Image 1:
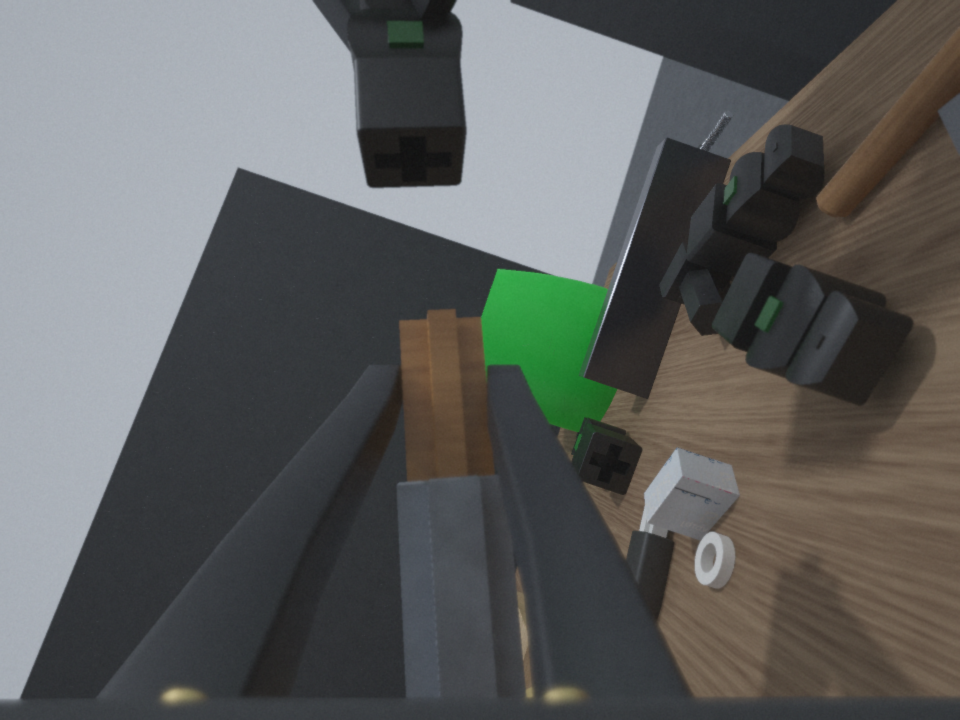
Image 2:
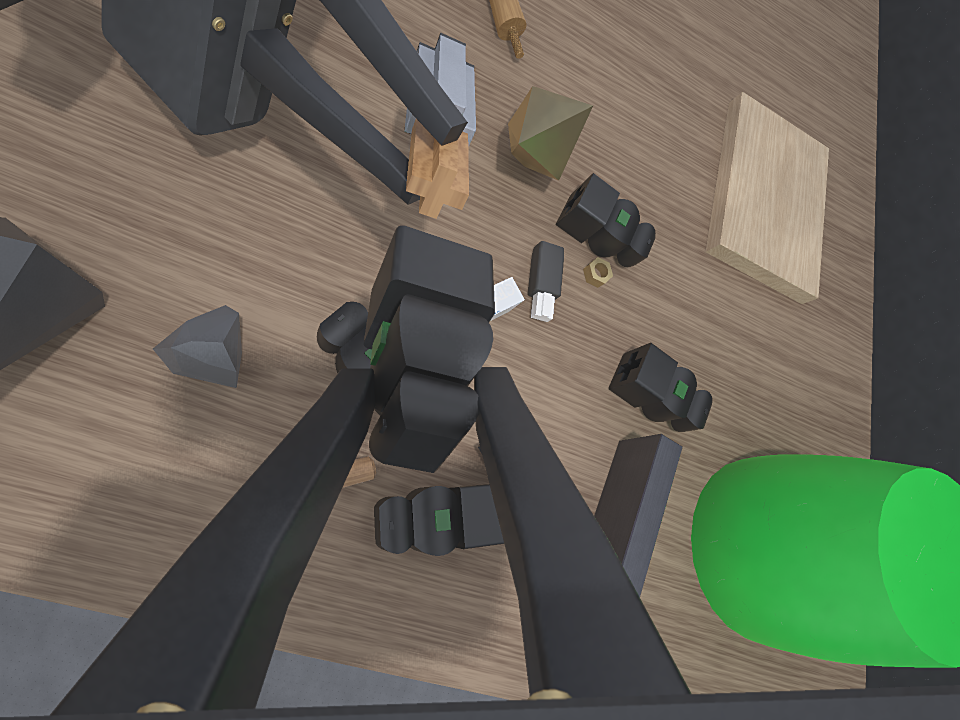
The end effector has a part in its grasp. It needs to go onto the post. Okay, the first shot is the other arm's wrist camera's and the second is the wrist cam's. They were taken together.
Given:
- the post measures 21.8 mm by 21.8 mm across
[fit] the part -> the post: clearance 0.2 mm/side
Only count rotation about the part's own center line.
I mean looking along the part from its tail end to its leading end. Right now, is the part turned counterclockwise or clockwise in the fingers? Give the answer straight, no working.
clockwise
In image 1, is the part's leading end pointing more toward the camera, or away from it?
toward
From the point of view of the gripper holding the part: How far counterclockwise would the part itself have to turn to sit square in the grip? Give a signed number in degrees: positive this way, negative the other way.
+23
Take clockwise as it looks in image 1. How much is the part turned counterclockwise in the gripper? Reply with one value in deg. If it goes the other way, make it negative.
+23
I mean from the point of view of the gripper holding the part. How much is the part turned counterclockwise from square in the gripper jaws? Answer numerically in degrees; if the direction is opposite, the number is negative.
-23
